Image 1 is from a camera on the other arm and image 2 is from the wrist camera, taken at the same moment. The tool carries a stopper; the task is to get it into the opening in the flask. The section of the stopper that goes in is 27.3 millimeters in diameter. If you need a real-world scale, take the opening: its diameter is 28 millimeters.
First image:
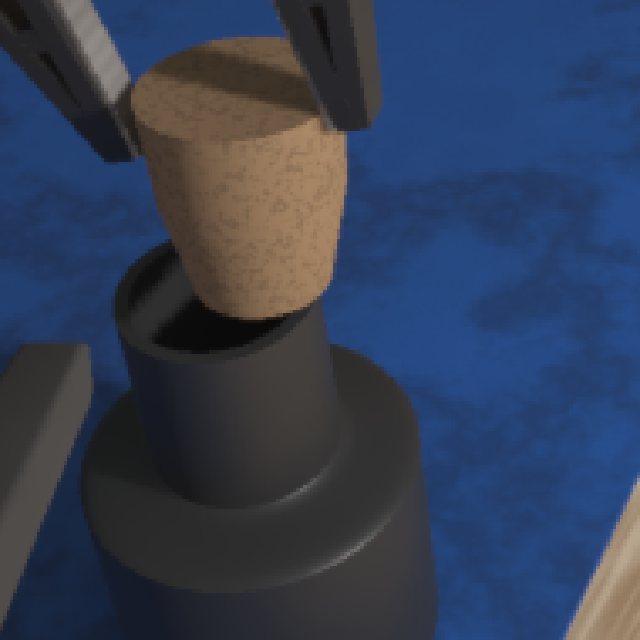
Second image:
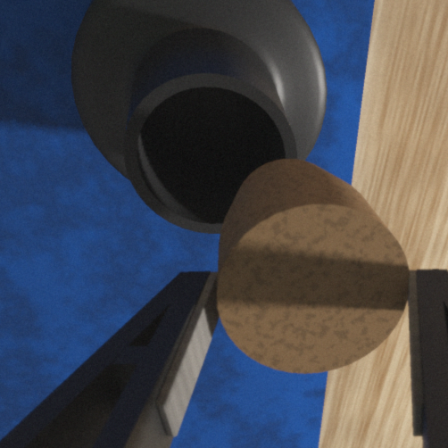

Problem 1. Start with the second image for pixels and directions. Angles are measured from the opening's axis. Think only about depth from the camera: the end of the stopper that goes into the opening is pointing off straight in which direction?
Away from the camera

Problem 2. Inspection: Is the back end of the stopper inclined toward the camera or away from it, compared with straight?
The back end is inclined 5° toward the camera.

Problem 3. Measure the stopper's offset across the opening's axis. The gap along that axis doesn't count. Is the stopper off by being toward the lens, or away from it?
Away from the lens, 7.6 mm.

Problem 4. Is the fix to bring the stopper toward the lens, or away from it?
Toward the lens, 7.6 mm.

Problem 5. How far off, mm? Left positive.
-12.1 mm

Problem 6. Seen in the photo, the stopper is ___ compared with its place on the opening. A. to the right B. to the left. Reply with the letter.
A

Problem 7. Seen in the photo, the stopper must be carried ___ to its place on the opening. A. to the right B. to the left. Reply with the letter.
B
